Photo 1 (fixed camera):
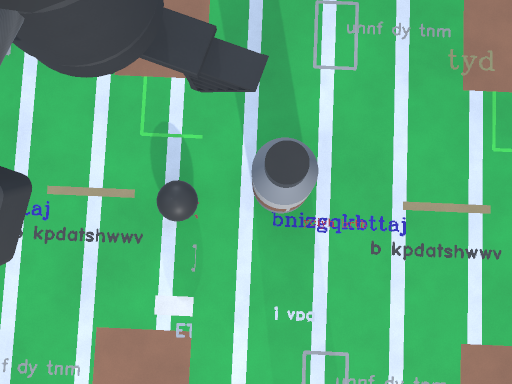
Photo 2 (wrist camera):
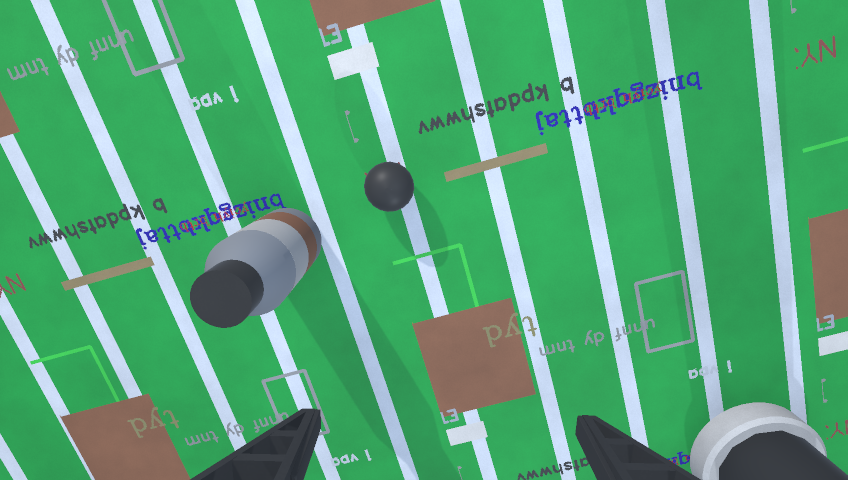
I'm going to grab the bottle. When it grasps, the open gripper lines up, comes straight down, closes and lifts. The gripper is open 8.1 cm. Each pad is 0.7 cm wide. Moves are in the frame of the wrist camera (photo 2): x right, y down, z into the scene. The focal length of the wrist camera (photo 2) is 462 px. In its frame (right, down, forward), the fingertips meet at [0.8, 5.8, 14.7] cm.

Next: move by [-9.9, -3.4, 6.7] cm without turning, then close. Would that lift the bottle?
Yes.

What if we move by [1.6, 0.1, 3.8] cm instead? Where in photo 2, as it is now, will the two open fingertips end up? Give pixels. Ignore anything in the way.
[381, 384] and [583, 389]

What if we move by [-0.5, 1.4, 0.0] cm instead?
[305, 462] and [560, 469]
